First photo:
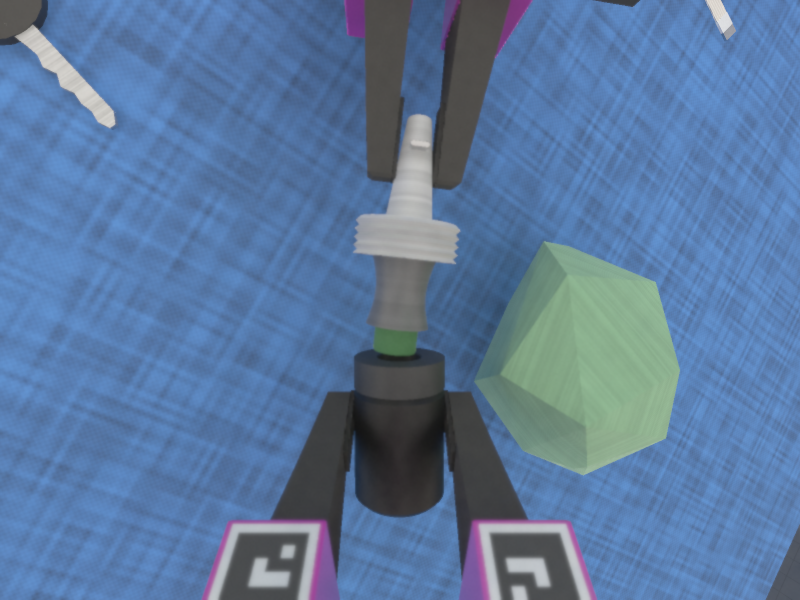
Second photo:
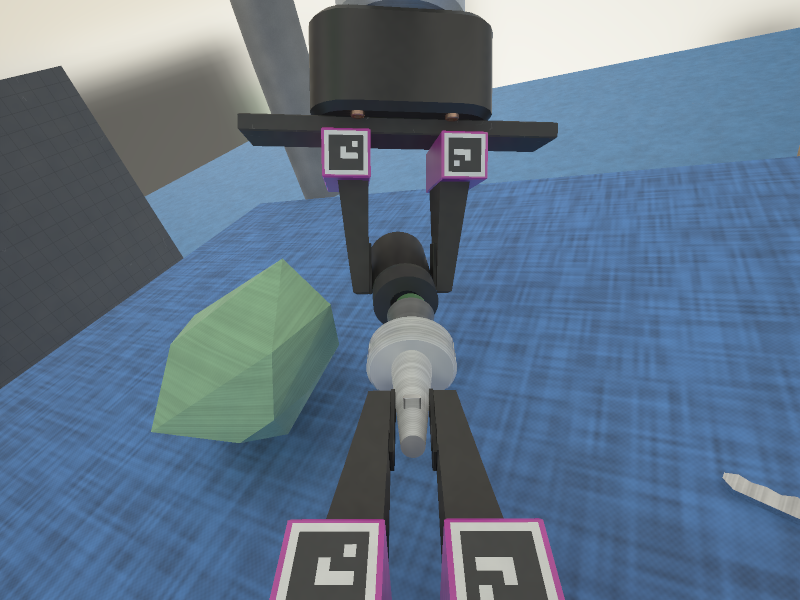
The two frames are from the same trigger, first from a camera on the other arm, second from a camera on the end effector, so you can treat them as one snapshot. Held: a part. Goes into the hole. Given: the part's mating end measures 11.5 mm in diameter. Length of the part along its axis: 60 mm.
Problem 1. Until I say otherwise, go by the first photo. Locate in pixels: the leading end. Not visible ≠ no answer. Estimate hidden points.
(394, 350)
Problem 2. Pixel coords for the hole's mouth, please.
(399, 356)
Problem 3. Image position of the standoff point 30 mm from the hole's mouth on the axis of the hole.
(399, 244)
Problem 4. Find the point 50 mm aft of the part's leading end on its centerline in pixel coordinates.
(415, 161)
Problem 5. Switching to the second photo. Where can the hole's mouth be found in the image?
(406, 304)
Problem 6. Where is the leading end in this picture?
(410, 305)
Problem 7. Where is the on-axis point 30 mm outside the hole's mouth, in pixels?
(416, 359)
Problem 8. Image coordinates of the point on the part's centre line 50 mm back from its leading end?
(412, 413)
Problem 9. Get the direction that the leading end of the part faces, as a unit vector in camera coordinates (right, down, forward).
[0.01, -0.55, 0.83]
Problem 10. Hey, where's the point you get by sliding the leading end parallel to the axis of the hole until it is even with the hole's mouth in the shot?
(409, 303)
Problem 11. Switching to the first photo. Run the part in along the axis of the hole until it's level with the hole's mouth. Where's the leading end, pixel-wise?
(394, 356)
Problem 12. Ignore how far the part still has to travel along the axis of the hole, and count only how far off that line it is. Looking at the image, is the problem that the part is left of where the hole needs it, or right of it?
It's left of it.
